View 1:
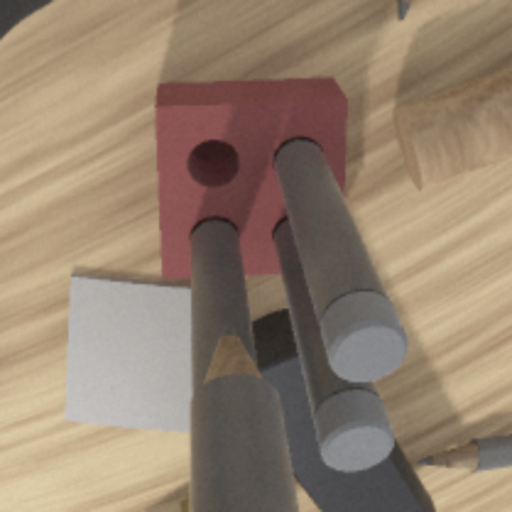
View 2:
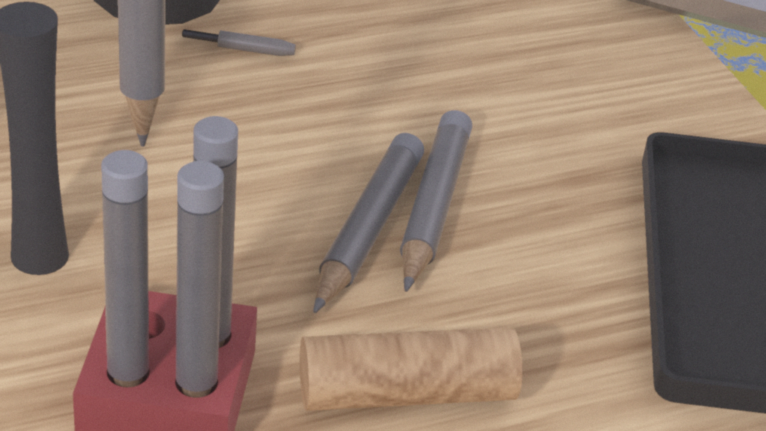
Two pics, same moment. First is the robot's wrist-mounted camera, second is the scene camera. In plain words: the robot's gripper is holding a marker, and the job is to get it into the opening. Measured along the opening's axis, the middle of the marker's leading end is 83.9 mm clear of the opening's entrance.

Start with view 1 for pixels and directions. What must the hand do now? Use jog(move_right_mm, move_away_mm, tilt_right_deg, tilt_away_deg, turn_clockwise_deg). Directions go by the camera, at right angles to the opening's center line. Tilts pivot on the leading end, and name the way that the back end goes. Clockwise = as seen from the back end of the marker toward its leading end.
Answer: jog(0.0, 0.2, 0, 0, 0)
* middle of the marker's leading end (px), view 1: [228, 326]
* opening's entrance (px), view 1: [213, 163]
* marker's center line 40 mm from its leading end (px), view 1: [241, 471]
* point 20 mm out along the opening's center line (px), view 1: [216, 192]
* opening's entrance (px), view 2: [144, 324]
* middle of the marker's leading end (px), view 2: [142, 145]
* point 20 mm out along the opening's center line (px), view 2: [143, 285]
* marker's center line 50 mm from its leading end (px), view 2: [141, 22]
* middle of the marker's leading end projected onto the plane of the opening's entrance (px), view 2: [144, 324]
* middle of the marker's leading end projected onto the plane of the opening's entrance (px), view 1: [213, 163]
